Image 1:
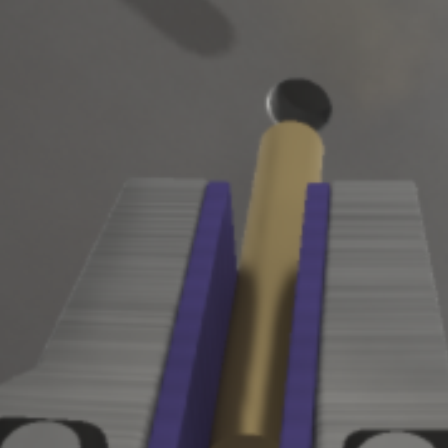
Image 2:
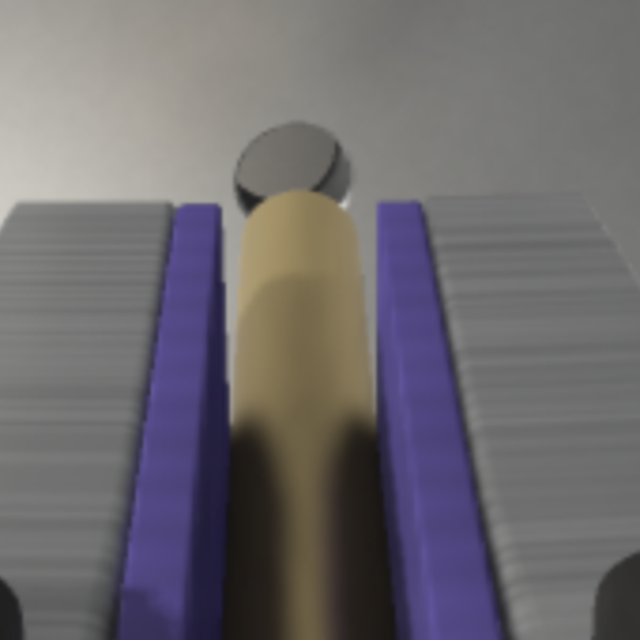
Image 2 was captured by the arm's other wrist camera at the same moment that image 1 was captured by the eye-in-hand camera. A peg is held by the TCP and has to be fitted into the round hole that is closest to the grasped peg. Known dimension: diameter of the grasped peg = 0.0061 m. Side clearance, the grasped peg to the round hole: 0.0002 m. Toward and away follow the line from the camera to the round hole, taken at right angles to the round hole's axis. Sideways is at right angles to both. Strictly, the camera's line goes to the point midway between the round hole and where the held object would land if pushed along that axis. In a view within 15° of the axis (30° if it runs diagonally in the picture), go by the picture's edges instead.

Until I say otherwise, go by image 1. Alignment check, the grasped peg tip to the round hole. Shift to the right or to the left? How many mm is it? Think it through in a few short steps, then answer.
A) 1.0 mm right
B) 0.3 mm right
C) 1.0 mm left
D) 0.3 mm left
Leading end at (291, 148), round hole at (299, 107)
Gap along the axis ≈ 8.5 mm
Pushed straight in, it lands at (310, 107)
Its miss has a component of 10.1 px to the right
Scale that way ≈ 9.82 px/mm
Offset = 10.1 / 9.82 = 1.0 mm
So: C

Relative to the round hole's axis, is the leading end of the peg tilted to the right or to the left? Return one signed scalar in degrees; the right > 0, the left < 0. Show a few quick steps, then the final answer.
Leading end at (291, 148)
30 mm back along its center line: (264, 353)
If it were straight, that would be at (202, 341)
The difference has a component of 61.2 px to the right
At about 13.25 px/mm, that's 61.2 / 13.25 = 4.6 mm
Its rear end leans asin(4.6 / 30) = 9° that way, so its leading end points to the left
So: -9

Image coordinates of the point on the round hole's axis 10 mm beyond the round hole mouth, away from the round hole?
(276, 156)

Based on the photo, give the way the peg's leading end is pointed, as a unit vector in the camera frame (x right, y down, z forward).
[0.00, -0.43, 0.90]

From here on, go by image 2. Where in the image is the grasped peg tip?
(299, 245)

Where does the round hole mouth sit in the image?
(294, 180)

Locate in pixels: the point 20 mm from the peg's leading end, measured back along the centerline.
(303, 433)

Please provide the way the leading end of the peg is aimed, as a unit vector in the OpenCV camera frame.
[-0.05, -0.24, 0.97]

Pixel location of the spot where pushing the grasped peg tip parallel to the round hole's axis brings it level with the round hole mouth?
(274, 183)
